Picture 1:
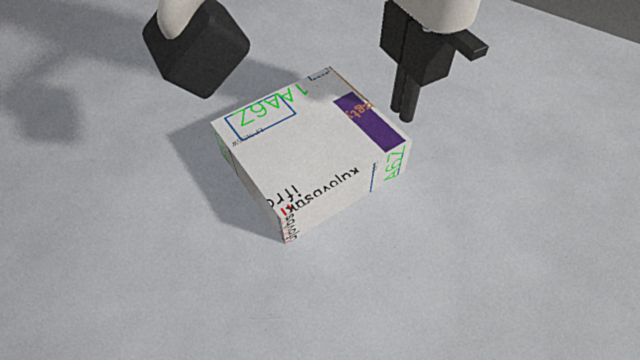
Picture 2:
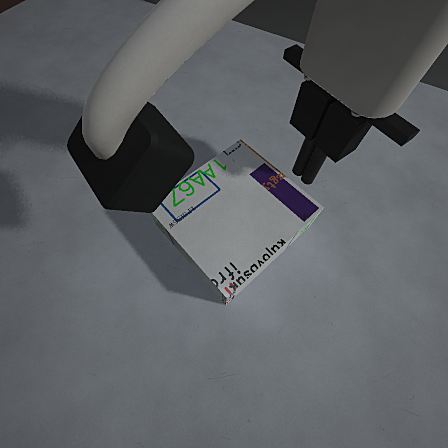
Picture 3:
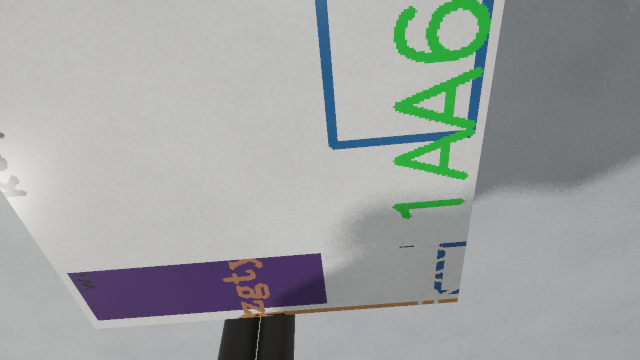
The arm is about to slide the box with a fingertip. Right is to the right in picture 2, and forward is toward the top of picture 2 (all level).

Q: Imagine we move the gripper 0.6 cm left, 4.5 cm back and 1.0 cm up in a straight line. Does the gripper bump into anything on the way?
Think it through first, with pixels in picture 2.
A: Path of the gripper's tip: (302, 176) to (305, 219)
Height above the table: 1.1 cm to 2.1 cm
After 2.6 cm, a finger hits the box at (311, 197).
Answer: Yes
